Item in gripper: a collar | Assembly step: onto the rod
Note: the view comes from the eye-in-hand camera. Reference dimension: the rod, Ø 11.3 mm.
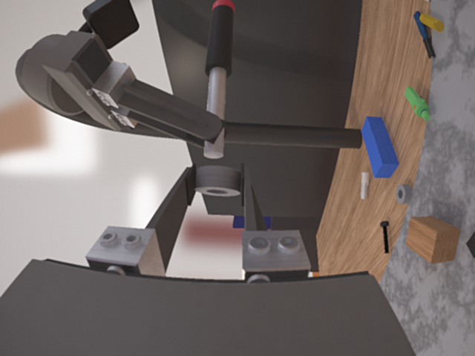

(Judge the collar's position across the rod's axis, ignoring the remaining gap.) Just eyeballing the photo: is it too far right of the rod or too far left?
It's too far right.
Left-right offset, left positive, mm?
-3.5 mm
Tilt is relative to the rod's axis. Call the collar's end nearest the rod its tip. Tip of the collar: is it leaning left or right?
Right.
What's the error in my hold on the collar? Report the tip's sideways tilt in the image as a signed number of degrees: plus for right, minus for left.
3°
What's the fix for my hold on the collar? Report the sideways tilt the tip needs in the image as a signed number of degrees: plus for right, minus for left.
-3°
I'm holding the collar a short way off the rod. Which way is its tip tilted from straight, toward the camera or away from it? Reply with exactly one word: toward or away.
toward
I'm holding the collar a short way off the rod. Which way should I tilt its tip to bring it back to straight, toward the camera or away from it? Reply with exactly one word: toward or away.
away
